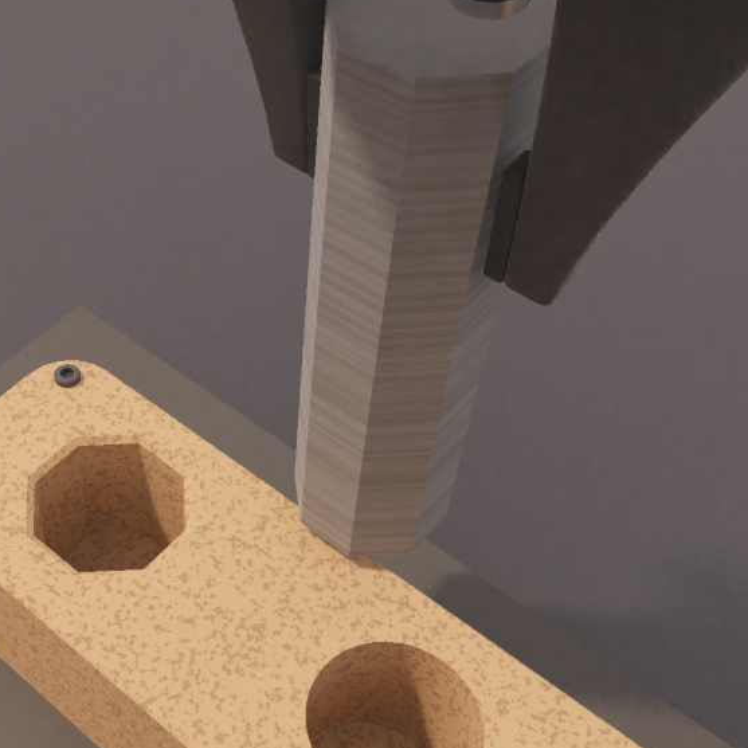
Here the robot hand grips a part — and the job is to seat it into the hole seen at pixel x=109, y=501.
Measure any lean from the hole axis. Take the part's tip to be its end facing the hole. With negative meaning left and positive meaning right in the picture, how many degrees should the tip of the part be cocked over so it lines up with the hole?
-2°

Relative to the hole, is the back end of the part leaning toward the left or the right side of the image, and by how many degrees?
Toward the left side, 2 degrees

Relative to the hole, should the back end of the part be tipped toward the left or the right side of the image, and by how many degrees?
Toward the right side, 2 degrees

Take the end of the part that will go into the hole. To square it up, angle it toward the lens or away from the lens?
Away from the lens

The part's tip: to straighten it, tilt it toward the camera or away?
Away, by 2°.

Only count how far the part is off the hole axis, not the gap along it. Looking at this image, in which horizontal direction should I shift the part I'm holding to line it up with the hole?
To the left.
